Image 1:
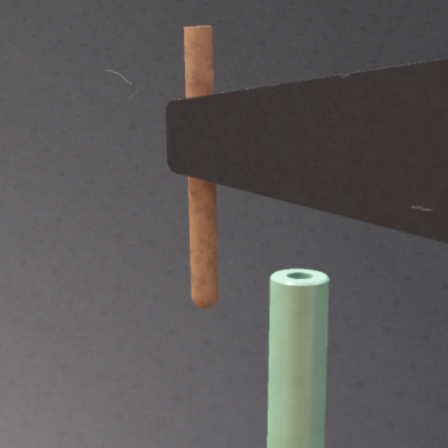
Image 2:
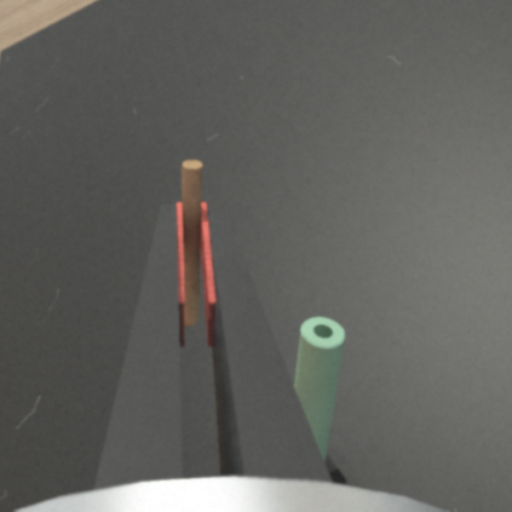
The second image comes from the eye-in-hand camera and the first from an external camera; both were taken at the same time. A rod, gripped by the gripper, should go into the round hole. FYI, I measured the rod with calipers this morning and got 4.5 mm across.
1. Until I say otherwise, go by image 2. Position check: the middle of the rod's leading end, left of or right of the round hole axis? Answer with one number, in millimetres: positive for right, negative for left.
-33.7
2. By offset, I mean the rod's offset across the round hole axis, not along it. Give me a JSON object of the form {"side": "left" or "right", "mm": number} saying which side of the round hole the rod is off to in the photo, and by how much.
{"side": "left", "mm": 33.7}
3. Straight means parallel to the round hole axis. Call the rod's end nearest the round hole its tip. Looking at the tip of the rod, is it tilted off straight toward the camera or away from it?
Toward
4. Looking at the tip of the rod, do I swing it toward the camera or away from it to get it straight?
Away
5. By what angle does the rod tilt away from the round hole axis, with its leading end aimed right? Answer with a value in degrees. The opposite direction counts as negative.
0
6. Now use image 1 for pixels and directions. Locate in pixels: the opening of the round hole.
(299, 275)
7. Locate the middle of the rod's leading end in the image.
(205, 307)
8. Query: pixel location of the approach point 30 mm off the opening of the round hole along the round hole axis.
(303, 117)
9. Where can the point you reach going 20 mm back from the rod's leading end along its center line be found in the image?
(202, 187)
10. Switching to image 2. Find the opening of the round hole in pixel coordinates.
(323, 331)
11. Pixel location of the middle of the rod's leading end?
(189, 324)
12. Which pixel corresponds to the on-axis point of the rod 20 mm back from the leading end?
(190, 259)
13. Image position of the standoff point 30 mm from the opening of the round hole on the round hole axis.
(336, 234)
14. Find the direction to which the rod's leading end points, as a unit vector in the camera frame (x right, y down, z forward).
[0.00, 0.90, 0.43]
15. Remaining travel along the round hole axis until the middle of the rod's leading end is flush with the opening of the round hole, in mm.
2.1 mm
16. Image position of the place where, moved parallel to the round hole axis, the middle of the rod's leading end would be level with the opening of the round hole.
(189, 330)
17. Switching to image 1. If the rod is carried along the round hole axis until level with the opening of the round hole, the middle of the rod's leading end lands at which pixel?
(205, 319)
